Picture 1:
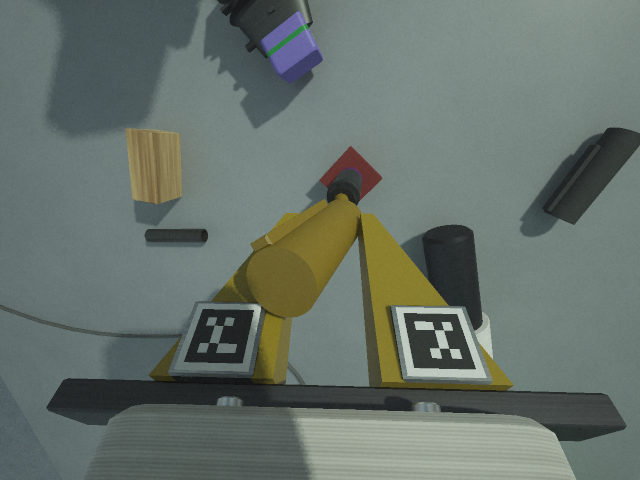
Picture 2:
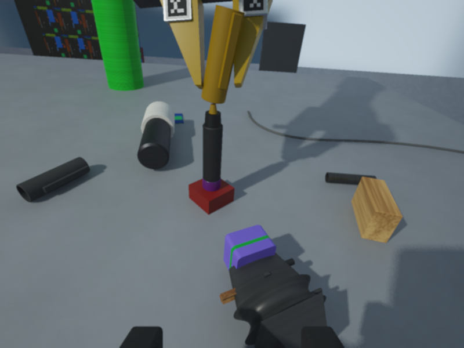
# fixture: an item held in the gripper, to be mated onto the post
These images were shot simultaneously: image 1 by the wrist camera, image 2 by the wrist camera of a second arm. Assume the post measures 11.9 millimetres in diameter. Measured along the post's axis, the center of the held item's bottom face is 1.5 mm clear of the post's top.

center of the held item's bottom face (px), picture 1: [341, 220]
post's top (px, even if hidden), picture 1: [339, 204]
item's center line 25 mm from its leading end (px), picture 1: [321, 241]
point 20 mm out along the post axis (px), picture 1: [334, 217]
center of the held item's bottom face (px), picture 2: [213, 99]
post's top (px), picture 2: [213, 104]
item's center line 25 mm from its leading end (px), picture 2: [220, 60]
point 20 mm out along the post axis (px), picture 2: [214, 72]
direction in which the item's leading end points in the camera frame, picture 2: [-0.23, 0.80, 0.56]
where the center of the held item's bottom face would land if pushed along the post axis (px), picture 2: [213, 101]
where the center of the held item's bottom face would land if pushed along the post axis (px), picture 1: [342, 219]
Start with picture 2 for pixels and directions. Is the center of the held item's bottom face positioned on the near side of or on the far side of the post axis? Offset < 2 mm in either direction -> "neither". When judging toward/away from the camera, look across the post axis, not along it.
far side
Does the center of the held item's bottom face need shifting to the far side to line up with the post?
no
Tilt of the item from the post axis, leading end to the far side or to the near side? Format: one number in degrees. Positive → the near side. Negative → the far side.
-2
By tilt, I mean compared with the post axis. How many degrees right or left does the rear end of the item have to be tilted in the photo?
9° left.
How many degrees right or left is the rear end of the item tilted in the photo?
9° right.
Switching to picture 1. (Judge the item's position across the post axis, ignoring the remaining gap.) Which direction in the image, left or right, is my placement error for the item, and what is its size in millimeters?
Right, 1.0 mm
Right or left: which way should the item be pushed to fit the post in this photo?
It should be pushed to the left.
